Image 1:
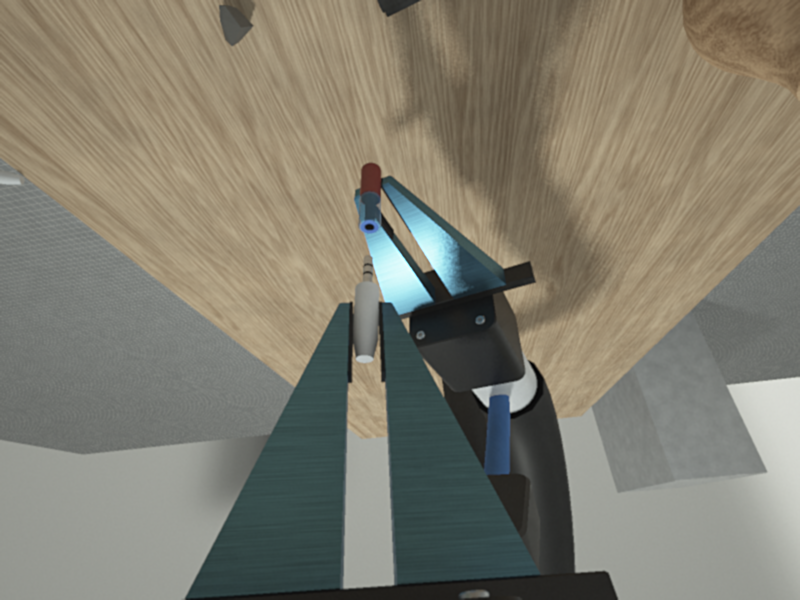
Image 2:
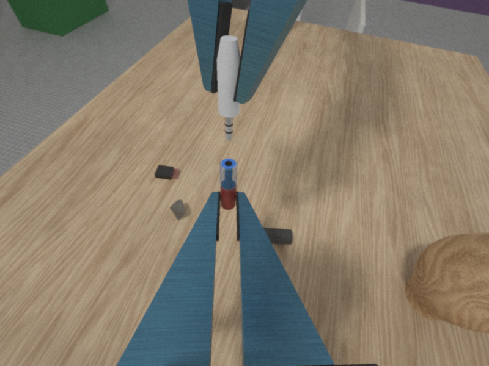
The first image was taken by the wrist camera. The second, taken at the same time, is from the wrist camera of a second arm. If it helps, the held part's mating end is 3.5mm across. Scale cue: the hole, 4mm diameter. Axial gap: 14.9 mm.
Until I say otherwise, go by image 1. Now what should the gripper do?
It's lined up and straight, so slide it straight in.
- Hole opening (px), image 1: (369, 227)
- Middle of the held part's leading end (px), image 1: (368, 257)
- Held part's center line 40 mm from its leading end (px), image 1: (364, 356)
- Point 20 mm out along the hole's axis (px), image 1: (368, 268)
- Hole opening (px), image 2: (228, 163)
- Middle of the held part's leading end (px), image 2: (228, 139)
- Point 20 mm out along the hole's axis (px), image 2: (228, 129)
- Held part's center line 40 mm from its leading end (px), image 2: (229, 41)
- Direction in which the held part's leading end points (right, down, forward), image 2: [-0.05, 0.67, 0.74]
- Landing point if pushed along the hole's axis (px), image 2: (228, 163)
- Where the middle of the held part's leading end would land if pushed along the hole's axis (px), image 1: (369, 227)
